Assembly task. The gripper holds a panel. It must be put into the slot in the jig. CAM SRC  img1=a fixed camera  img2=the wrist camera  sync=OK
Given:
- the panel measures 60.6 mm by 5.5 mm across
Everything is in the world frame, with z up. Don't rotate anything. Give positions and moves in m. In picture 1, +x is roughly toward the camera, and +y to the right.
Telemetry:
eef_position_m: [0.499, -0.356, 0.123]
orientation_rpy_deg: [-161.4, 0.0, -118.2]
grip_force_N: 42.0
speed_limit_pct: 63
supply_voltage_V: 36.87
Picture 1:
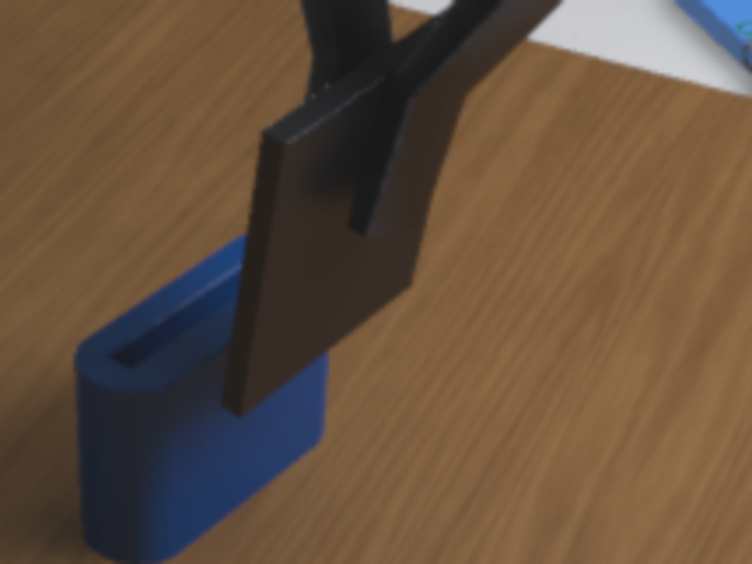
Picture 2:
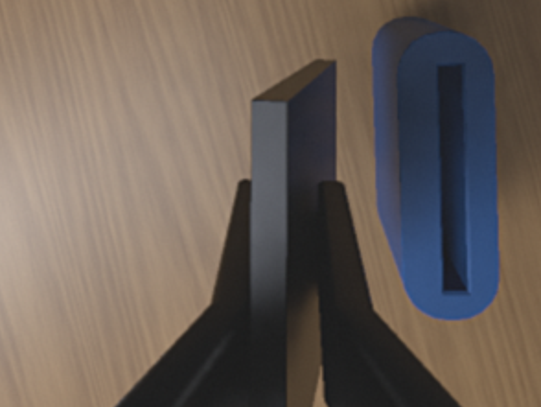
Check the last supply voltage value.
36.87 V
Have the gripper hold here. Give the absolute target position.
[0.499, -0.356, 0.123]
